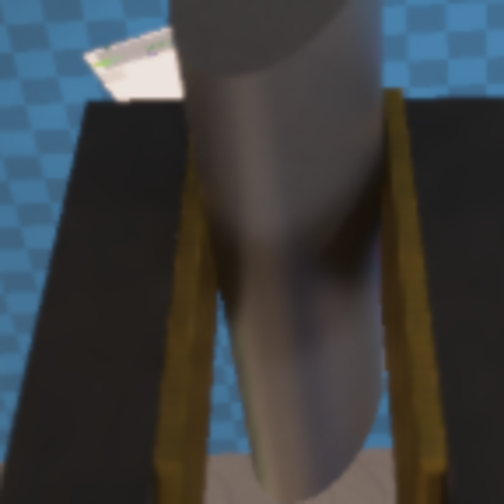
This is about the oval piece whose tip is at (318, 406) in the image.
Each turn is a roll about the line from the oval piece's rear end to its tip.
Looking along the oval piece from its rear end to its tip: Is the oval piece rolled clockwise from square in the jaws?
Yes
